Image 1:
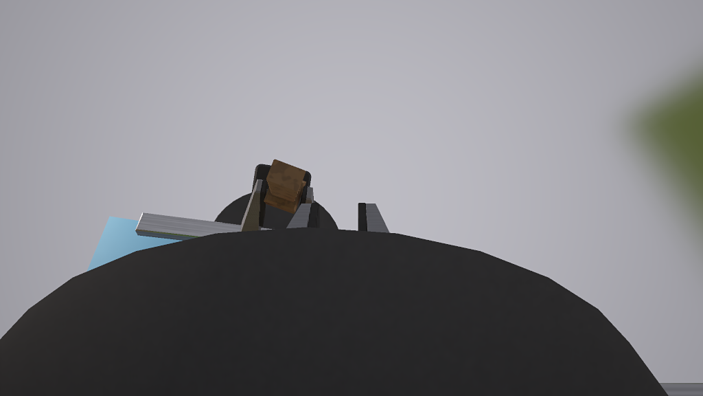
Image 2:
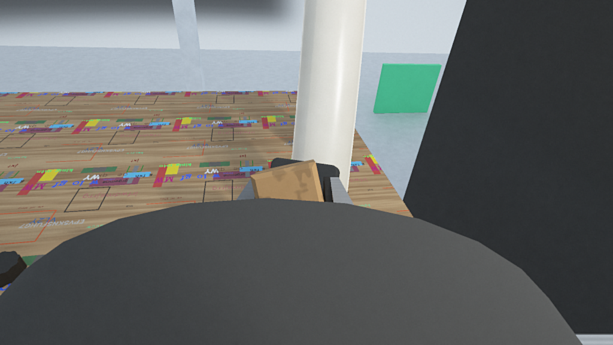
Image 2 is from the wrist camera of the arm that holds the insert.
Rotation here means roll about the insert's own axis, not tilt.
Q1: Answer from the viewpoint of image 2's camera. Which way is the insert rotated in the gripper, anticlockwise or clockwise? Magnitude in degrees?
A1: Anticlockwise, 12°
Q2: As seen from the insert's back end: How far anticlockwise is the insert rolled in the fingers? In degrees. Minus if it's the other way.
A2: 12
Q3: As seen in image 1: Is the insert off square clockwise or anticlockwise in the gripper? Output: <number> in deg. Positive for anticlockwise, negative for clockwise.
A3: -12
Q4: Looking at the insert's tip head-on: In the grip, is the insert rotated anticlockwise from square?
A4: No
